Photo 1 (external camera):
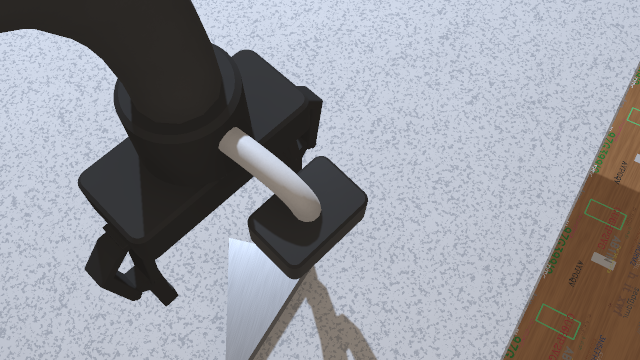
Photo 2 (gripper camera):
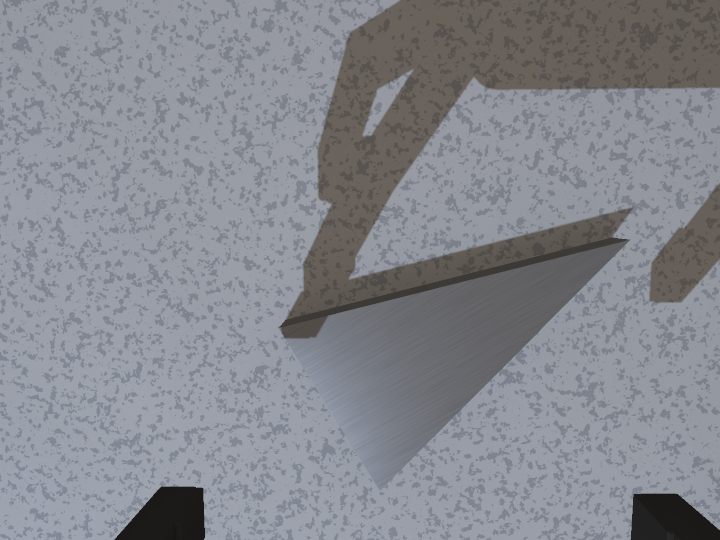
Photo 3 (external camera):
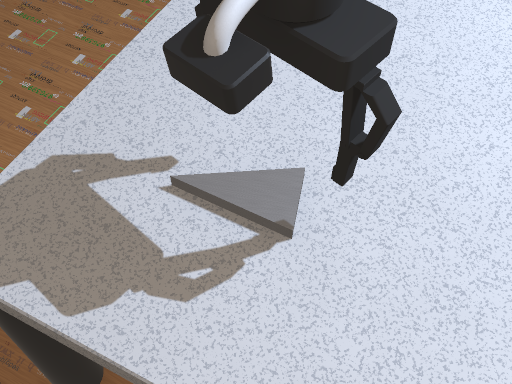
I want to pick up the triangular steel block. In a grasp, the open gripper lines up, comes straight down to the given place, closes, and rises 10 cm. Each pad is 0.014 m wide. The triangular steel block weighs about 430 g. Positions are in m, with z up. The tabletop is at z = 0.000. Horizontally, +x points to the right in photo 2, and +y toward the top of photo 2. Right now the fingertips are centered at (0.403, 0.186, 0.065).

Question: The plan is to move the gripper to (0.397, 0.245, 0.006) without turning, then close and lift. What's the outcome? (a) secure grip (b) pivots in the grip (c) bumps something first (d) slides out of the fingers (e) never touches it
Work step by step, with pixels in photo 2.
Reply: Open fingertips: (239, 258) and (542, 259)
Their height above the table: 0.006 m
Way in: a finger hits the triangular steel block at (550, 259).
Answer: c
